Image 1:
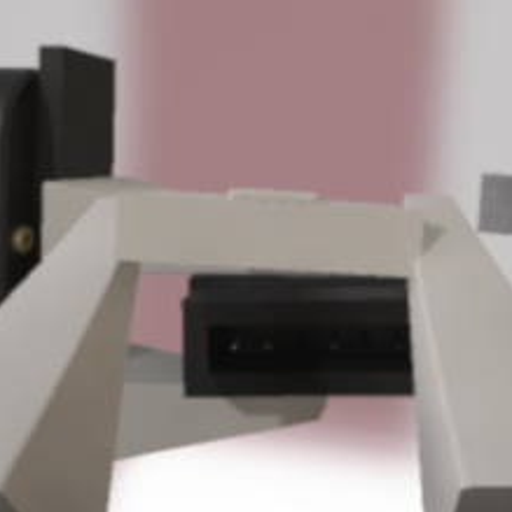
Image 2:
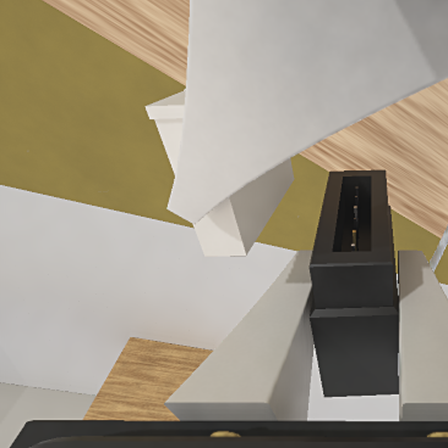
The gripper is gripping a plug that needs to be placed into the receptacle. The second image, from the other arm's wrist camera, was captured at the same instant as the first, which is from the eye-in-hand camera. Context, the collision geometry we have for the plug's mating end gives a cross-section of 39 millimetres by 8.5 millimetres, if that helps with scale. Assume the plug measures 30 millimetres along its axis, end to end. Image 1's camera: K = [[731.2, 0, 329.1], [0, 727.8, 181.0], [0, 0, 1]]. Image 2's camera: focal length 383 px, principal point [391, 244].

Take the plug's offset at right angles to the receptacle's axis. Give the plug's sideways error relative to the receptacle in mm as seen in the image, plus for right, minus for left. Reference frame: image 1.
-7 mm
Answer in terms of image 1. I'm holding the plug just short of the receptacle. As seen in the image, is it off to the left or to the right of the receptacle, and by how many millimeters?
To the left, 7 mm
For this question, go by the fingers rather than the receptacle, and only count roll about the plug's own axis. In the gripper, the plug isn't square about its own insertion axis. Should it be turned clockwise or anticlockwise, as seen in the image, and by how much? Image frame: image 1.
anticlockwise, 4°
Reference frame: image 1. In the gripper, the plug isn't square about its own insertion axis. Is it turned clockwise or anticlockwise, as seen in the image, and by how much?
clockwise, 4°
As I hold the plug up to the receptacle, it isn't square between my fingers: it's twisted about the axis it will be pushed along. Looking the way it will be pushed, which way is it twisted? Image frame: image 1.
Clockwise
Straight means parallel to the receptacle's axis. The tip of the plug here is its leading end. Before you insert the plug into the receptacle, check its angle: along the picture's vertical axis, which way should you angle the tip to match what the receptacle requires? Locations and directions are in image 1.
Up
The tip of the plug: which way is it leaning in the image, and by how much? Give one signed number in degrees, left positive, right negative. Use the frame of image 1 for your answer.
3°
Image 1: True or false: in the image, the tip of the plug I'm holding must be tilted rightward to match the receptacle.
True
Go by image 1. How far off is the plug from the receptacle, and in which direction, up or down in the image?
23 mm up
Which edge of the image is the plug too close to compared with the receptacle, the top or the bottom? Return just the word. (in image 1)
top
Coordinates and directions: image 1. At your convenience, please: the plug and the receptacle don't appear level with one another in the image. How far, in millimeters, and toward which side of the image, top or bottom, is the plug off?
Toward the top, 23 mm
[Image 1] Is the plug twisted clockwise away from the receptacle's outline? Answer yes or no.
Yes
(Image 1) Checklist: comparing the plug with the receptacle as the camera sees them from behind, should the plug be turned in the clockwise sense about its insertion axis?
No
